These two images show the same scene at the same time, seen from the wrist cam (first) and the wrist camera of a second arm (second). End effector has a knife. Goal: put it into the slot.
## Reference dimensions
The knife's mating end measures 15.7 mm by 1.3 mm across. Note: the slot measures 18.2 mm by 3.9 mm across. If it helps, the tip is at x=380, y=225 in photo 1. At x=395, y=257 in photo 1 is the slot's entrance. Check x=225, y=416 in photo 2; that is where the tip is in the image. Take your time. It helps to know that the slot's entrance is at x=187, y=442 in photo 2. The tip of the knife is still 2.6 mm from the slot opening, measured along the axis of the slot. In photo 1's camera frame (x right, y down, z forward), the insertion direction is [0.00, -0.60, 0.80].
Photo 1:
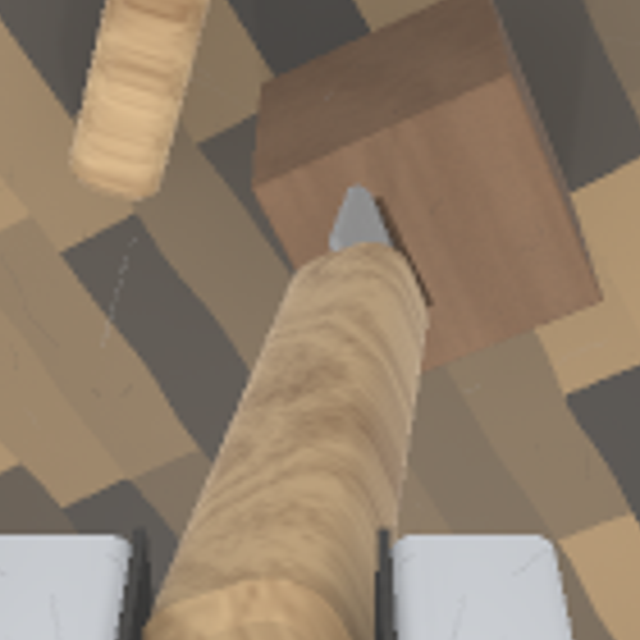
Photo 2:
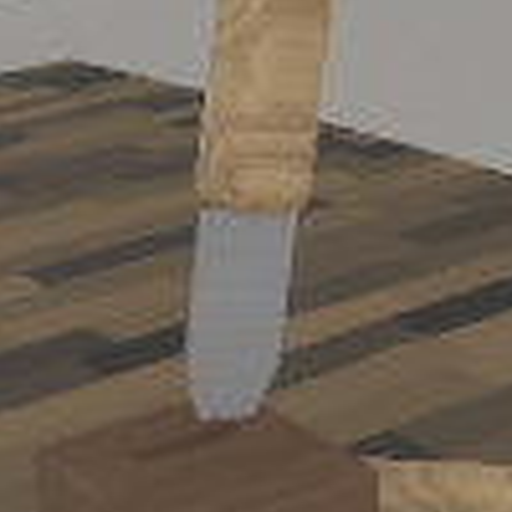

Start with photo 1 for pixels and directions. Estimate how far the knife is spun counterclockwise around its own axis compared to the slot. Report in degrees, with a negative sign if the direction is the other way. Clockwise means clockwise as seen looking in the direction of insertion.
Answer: -2
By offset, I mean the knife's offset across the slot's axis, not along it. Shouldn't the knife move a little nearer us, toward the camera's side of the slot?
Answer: No
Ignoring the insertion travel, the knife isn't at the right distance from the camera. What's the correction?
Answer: Move it farther from the camera.
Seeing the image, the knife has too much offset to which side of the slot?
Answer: The left
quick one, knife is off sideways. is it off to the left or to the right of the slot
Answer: to the left
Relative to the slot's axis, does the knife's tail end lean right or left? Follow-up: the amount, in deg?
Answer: Left, 6°
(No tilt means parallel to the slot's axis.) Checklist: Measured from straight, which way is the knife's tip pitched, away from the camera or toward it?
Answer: The tip is pitched 11° away from the camera.
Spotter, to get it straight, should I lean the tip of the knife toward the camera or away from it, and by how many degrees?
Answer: Toward the camera, 11°
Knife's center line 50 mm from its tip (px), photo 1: x=342, y=361
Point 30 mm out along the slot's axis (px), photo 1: x=405, y=371
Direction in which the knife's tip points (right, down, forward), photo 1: [0.12, -0.45, 0.89]
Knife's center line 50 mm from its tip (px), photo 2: x=264, y=81
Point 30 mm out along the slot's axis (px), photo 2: x=175, y=251
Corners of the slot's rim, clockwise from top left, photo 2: x=127, y=455, x=231, y=422, x=245, y=430, x=140, y=464
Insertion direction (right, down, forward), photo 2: [0.06, 0.84, 0.54]
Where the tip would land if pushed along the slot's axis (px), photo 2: x=226, y=432
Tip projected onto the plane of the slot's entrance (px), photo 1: x=380, y=216
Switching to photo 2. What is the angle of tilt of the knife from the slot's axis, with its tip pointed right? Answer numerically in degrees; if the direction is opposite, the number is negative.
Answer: -9
